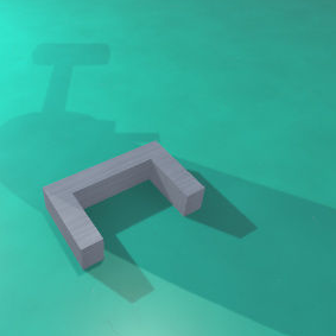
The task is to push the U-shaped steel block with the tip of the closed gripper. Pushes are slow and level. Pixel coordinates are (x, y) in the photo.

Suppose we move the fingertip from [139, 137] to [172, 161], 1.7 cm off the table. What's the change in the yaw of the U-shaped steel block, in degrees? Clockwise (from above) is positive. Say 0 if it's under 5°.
19

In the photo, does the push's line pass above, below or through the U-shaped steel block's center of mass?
Above it
